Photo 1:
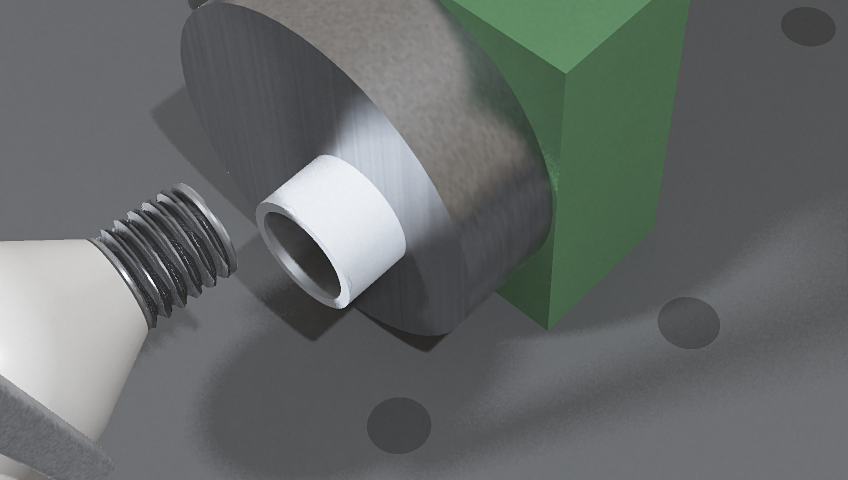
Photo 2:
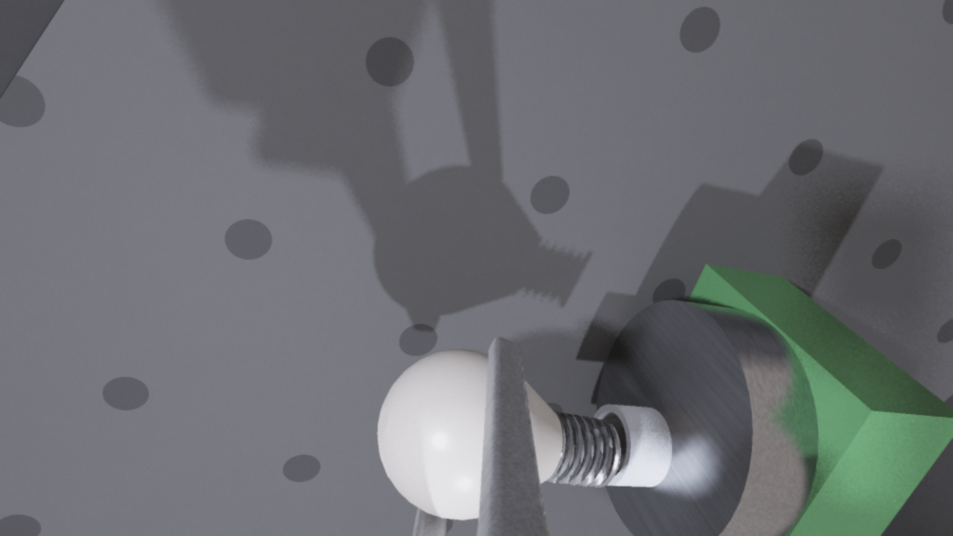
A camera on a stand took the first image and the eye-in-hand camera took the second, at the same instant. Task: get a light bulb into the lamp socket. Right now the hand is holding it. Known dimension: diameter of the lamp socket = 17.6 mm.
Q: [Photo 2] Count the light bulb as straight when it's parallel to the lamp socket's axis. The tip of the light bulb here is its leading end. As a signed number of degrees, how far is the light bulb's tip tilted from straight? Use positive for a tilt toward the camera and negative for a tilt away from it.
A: -4°

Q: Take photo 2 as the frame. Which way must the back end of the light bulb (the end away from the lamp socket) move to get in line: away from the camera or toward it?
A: Away from the camera

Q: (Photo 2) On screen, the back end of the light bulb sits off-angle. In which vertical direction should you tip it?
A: Down

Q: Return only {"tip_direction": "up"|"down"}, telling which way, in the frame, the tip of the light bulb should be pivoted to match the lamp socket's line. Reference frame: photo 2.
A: {"tip_direction": "up"}

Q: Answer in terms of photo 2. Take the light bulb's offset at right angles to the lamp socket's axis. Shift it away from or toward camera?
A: Away
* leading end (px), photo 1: (207, 226)
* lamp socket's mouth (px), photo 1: (301, 256)
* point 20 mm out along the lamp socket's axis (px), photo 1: (209, 334)
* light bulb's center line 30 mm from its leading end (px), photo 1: (40, 336)
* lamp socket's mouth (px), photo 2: (608, 444)
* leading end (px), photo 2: (601, 453)
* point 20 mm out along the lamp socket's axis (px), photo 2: (542, 440)
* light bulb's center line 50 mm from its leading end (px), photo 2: (414, 424)
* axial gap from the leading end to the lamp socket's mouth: 11.3 mm
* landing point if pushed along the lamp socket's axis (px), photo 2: (639, 455)
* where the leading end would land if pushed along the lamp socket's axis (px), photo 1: (260, 182)

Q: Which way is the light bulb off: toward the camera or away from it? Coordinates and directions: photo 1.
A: Toward the camera, 6.7 mm.

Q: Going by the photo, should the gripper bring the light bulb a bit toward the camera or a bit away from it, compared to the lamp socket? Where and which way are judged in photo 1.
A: A bit away from the camera, 6.7 mm.
